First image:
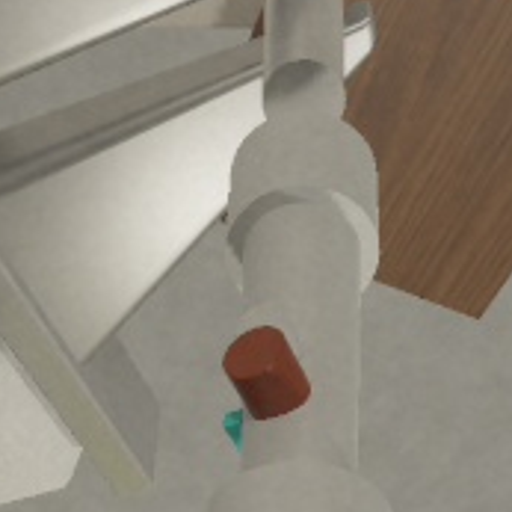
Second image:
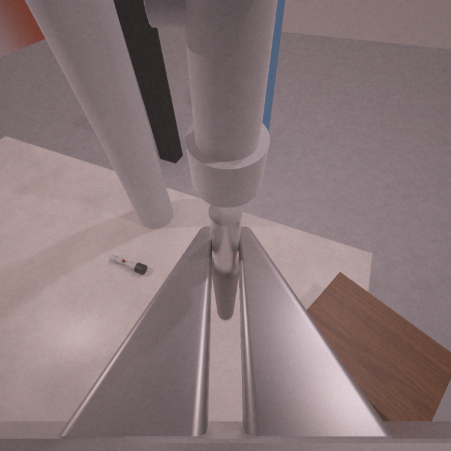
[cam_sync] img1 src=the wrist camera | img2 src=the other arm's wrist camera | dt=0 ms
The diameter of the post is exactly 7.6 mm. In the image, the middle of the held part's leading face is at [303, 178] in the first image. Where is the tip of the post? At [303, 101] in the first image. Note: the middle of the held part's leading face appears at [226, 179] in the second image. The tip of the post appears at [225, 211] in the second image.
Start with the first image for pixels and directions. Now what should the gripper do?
It's lined up and straight, so push it straight on.
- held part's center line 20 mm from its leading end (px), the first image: [300, 341]
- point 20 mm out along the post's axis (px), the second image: [225, 139]
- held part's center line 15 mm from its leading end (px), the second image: [228, 105]
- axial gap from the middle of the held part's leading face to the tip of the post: 10.8 mm
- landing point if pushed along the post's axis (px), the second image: [226, 211]
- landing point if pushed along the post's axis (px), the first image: [303, 104]
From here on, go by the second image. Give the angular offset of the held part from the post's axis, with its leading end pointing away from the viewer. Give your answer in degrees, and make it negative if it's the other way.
0
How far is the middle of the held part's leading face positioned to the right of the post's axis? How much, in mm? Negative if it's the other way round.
0.3
